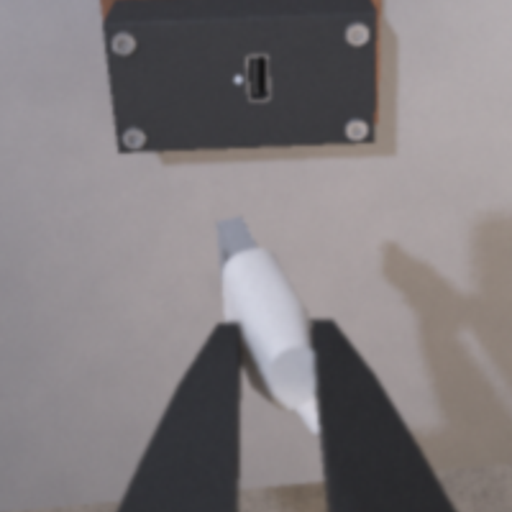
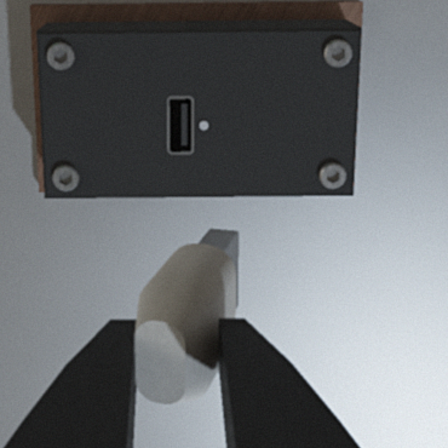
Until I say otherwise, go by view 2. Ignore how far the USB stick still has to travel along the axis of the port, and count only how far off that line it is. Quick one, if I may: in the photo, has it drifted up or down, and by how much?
Down, 4.1 mm
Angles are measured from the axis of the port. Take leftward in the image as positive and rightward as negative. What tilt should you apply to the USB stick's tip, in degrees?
17°
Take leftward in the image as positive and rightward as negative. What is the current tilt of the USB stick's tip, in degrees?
-17°
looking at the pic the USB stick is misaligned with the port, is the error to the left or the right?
to the right
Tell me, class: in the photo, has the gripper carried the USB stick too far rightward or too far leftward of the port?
It has carried it too far rightward.
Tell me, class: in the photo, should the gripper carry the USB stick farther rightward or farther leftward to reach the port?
It should carry it farther leftward.
